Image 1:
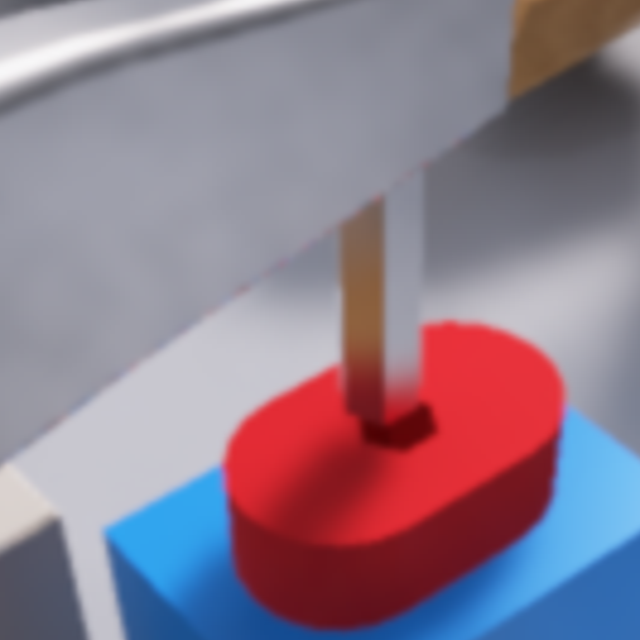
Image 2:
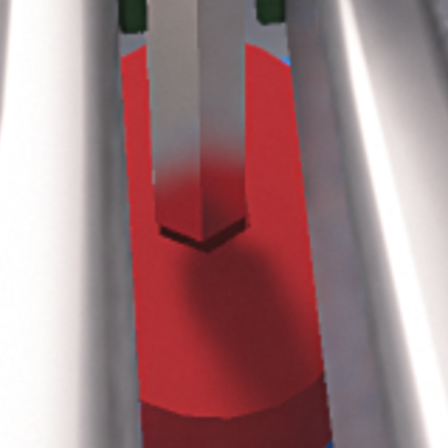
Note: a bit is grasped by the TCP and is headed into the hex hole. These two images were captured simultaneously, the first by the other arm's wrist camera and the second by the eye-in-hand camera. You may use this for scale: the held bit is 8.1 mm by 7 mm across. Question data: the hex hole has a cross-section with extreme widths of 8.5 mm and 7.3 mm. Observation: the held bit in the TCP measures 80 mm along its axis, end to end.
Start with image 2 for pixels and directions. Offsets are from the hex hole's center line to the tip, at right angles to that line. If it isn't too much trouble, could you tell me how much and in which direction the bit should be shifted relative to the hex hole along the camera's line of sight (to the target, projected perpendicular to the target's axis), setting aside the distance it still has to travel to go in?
1.9 mm away from the camera
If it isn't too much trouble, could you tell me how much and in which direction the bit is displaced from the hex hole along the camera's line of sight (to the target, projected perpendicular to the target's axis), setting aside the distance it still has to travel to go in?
1.9 mm toward the camera
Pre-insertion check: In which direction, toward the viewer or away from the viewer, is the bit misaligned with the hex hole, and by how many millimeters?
Toward the viewer, 1.9 mm
